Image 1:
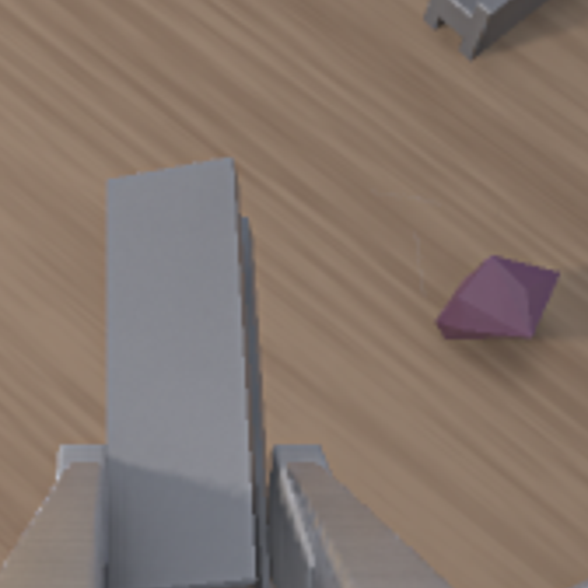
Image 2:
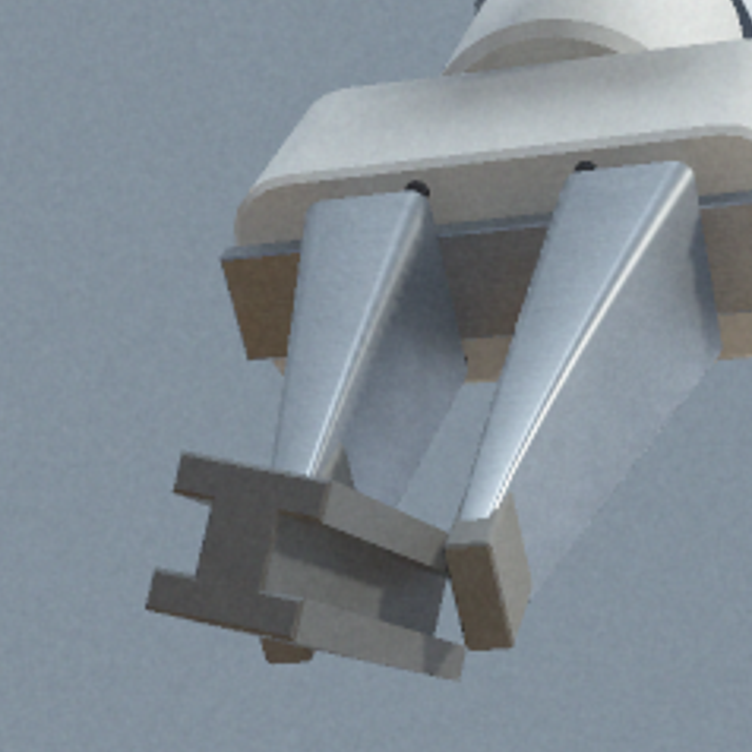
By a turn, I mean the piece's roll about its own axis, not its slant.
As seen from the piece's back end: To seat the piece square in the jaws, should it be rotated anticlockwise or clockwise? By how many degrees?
15 deg clockwise

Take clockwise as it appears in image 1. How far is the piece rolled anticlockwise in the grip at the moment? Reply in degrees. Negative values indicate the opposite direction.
15

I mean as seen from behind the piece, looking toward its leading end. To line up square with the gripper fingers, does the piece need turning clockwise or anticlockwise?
Clockwise

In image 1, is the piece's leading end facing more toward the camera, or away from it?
Away

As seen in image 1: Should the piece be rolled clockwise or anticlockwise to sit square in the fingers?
Clockwise
